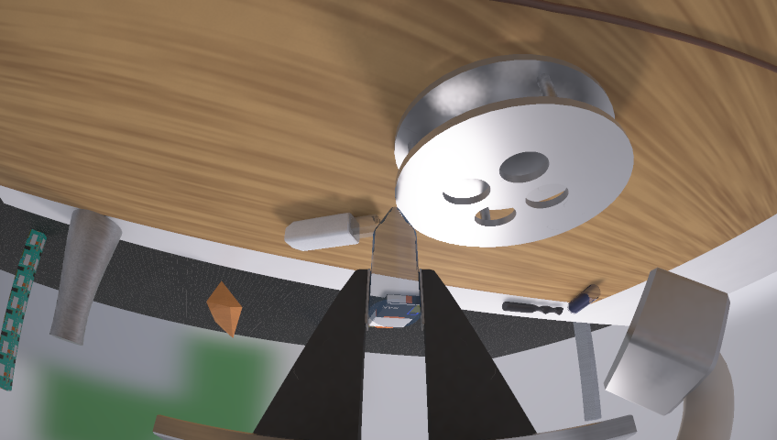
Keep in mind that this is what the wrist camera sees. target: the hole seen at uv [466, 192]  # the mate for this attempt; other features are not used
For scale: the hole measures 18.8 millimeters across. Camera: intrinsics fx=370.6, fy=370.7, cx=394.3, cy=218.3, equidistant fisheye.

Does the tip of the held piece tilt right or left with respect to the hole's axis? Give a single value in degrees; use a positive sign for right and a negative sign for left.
-1.7
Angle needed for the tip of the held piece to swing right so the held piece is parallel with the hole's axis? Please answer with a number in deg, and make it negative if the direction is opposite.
+1.7
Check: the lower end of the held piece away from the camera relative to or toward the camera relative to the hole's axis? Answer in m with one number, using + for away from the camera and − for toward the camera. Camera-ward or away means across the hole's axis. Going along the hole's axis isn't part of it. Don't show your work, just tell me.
+0.0060
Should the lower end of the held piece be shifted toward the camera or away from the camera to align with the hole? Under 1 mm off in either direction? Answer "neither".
Toward
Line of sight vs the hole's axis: 57.2°
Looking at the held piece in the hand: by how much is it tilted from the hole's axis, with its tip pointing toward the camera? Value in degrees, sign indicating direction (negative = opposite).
-18.7
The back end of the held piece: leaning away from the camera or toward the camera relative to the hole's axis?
Toward
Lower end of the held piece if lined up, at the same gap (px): (467,197)
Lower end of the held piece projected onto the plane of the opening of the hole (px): (394,205)
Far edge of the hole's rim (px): (465,204)
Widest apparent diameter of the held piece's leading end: 10 px
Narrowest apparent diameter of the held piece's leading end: 8 px
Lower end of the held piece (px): (394,210)
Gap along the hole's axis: 0.0024 m
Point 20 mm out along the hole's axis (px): (472,239)
